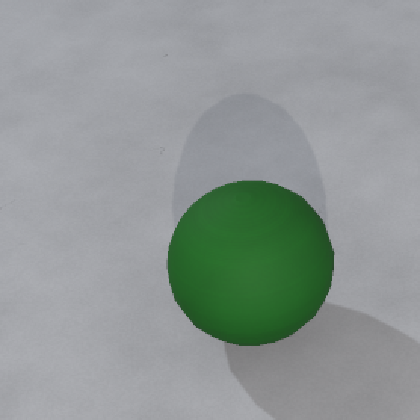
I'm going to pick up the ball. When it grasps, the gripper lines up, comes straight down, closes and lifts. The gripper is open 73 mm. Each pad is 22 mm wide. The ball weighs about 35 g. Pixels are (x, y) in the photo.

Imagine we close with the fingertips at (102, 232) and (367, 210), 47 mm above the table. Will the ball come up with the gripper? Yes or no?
No
